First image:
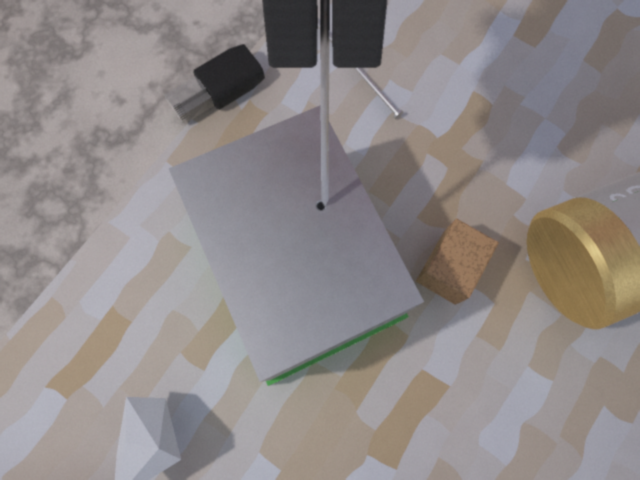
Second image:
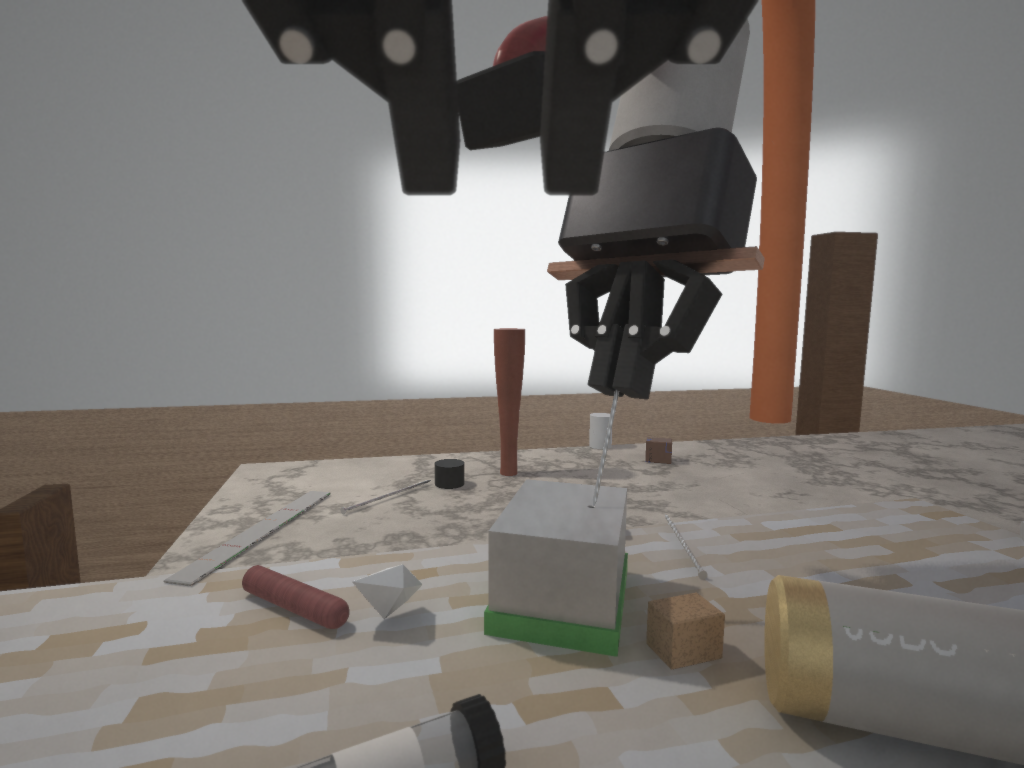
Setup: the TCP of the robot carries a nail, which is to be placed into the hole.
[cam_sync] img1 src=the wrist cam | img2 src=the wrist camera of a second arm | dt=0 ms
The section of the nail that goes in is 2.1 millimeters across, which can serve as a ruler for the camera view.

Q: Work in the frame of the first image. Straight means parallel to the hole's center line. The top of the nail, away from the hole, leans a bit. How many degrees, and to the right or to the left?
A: 2° to the left
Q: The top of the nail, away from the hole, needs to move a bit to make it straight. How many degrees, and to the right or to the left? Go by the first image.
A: 2° to the right
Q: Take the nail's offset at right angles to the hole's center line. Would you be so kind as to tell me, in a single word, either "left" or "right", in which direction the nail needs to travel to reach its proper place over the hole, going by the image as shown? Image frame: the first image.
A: left
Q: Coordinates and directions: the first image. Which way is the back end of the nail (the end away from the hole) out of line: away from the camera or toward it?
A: Away from the camera
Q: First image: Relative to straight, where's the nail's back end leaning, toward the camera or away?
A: It's leaning away from the camera.
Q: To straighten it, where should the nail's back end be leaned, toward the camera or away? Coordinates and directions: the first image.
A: It should be leaned toward the camera.
